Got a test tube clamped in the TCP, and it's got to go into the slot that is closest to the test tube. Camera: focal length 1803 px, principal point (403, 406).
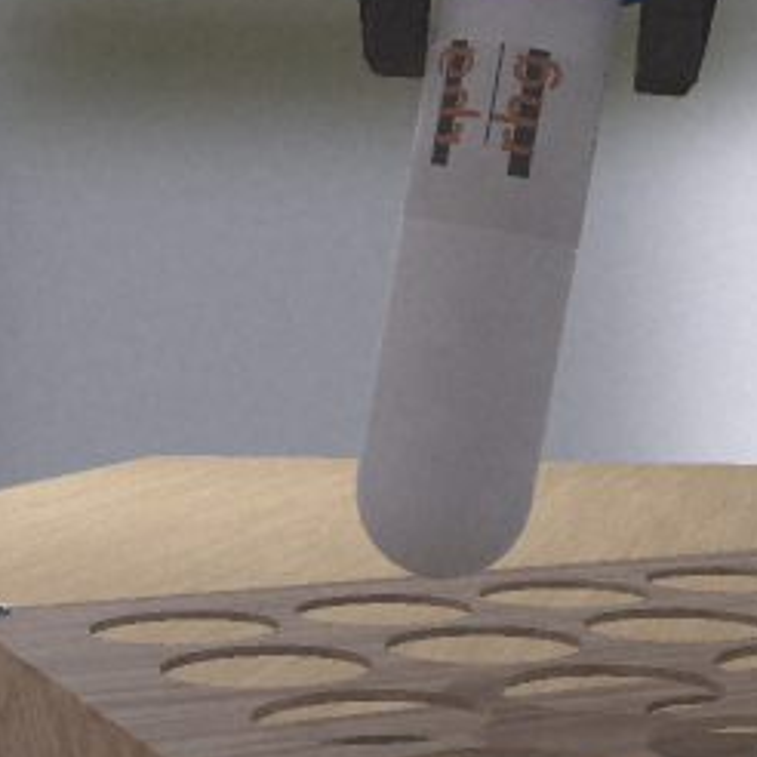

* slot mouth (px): (484, 643)
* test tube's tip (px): (428, 575)
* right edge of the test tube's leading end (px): (446, 578)
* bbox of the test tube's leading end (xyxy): [411, 571, 446, 579]
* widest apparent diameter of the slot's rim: 200 px
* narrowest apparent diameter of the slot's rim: 38 px
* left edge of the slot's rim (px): (383, 643)
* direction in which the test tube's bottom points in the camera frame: [-0.17, 0.98, 0.05]
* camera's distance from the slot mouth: 26.2 cm
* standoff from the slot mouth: 10.8 mm
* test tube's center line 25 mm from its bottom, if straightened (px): (427, 397)
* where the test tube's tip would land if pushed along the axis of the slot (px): (429, 651)
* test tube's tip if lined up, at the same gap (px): (483, 569)

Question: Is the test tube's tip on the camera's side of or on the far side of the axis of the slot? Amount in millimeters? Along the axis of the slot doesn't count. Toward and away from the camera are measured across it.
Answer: Can't tell exactly from this view: probably between 12.0 mm to the camera's side and 1.0 mm to the camera's side. A closer look or another angle would help.

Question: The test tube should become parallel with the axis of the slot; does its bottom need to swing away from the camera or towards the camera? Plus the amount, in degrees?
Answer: 0.6 deg away

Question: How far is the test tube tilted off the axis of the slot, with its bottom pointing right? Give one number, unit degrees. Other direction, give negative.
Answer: -10.2

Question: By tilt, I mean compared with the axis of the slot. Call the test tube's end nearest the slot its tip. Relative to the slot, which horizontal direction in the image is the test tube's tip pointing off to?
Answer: Left

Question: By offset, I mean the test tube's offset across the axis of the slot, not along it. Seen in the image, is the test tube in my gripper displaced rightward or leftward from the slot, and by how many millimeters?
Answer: Leftward, 7.8 mm

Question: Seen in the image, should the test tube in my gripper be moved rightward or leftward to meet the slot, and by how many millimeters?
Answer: Rightward, 7.8 mm
